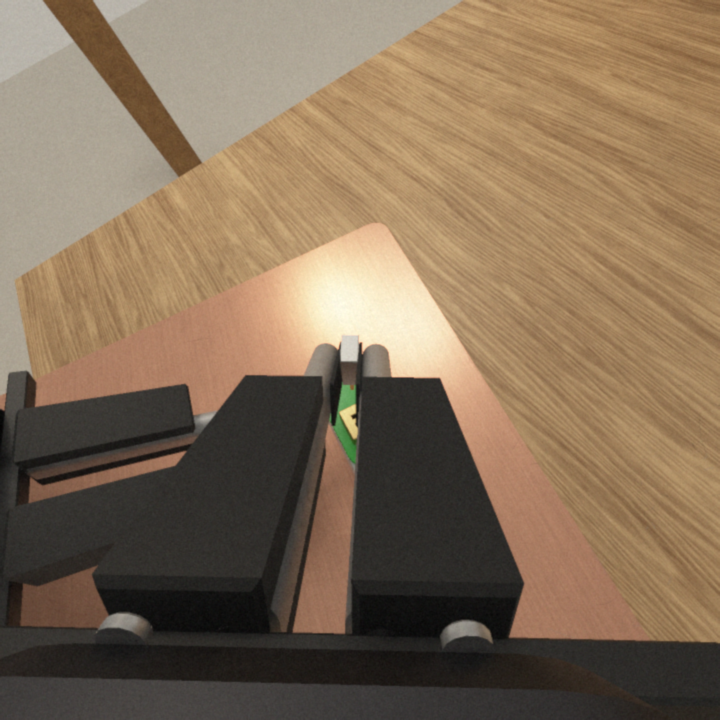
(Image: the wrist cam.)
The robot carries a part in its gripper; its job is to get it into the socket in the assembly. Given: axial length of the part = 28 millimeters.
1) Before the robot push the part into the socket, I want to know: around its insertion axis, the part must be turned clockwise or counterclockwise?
Counterclockwise

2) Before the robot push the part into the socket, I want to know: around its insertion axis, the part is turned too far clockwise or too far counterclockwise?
Too far clockwise

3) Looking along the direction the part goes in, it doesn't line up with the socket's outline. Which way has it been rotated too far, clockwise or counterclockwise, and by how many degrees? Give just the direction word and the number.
clockwise 30

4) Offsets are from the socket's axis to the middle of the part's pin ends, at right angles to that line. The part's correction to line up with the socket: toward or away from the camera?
Away

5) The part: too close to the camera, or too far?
Too close
